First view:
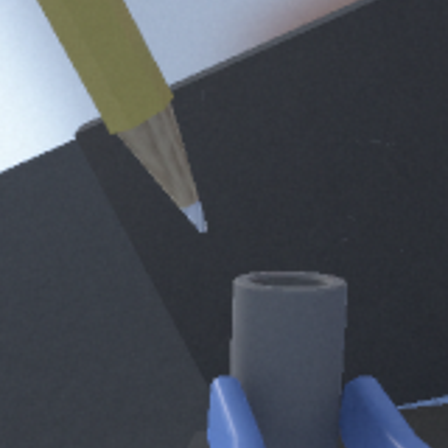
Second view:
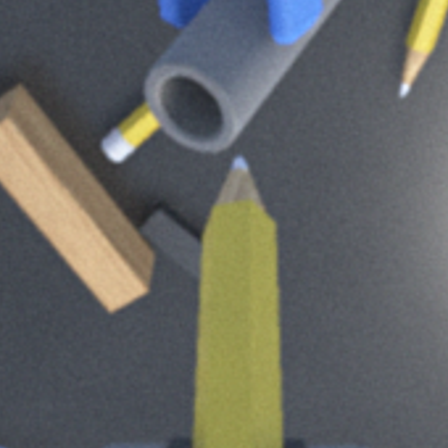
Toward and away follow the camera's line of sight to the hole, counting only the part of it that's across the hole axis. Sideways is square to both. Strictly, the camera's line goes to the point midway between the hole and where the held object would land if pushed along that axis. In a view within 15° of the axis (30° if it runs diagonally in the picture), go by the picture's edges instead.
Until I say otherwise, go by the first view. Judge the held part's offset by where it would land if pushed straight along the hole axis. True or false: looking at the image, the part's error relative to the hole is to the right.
False

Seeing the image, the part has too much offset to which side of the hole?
The left

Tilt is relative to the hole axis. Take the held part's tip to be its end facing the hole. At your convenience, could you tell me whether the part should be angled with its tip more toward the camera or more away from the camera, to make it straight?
Toward

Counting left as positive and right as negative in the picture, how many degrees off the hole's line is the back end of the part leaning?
27°

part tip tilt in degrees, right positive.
27

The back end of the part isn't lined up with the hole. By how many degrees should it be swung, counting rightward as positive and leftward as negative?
+27°
